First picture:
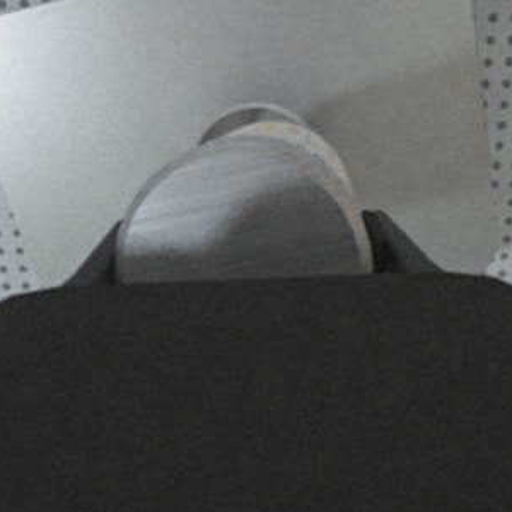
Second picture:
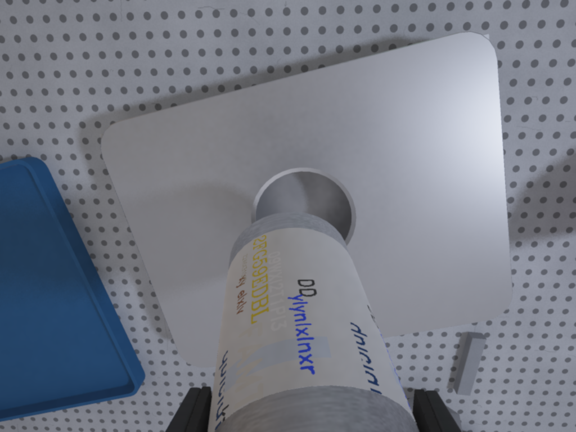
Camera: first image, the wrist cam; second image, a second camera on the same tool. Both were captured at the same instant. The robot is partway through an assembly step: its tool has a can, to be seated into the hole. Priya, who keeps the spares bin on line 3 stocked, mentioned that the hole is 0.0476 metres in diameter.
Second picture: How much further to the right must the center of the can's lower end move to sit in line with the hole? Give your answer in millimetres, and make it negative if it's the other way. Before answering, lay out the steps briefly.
Leading end at (289, 261), hole at (303, 219)
Gap along the axis ≈ 39.0 mm
Pushed straight in, it lands at (292, 228)
Its miss has a component of 9.9 px to the left
Scale that way ≈ 2.03 px/mm
Offset = 9.9 / 2.03 = 4.9 mm
So: 4.9
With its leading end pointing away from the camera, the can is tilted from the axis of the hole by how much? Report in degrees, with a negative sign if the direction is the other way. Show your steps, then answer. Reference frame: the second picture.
Leading end at (289, 261)
50 mm back along its center line: (302, 368)
If it were straight, that would be at (279, 342)
The difference has a component of 27.4 px further from the camera
At about 3.14 px/mm, that's 27.4 / 3.14 = 8.7 mm
Its tail end leans asin(8.7 / 50) = 10° that way, so its leading end points nearer to the camera
So: -10
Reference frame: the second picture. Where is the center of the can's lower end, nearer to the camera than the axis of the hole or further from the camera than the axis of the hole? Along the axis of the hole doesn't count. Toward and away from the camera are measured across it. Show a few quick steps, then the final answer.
The second picture: leading end at (289, 261), hole at (303, 219)
The first picture: leading end at (275, 193), hole at (256, 170)
Let g be the gap along the axis, d the offset away from the second picture's camera, and s the offset to the right in the second picture
s ≈ -4.9 mm
In the second picture it looks 16.6 mm out along the axis: 0.31 g + 0.95 d + 0.04 s = 16.6
In the first picture it looks 7.7 mm out along the axis: 0.3 g - 0.95 d - 0.12 s = 7.7
Solving: g = 39.2 mm, d = 4.9 mm
So: further
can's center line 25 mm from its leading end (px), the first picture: (268, 207)
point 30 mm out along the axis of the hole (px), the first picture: (258, 197)
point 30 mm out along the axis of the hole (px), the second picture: (302, 242)
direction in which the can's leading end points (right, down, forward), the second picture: [-0.07, -0.47, 0.88]
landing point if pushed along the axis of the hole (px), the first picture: (269, 158)
